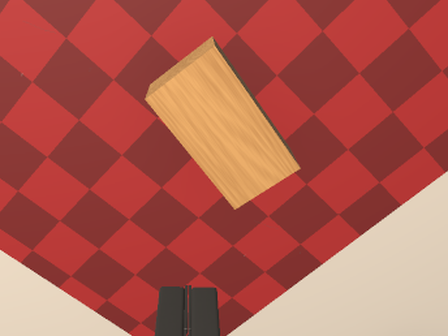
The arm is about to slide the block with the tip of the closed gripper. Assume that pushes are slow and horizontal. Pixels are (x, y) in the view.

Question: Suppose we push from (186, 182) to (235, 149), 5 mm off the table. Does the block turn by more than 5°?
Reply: Yes.
